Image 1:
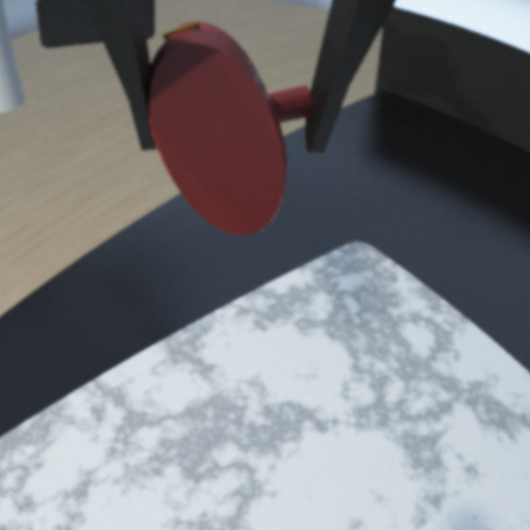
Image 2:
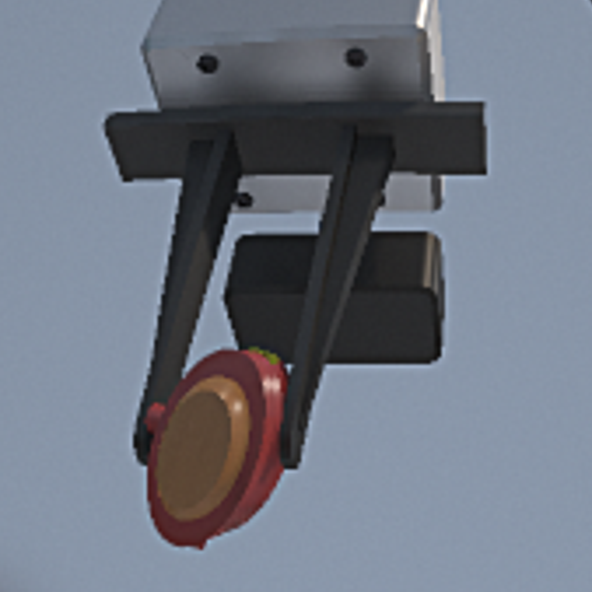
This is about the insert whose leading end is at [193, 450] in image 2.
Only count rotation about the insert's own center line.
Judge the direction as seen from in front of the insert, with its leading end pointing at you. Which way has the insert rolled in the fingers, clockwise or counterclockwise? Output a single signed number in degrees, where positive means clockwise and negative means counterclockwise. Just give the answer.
18

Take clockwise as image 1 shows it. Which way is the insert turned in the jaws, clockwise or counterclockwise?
Counterclockwise

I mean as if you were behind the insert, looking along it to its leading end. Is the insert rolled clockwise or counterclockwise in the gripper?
Counterclockwise

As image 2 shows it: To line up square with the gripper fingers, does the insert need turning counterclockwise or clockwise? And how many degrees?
18° counterclockwise
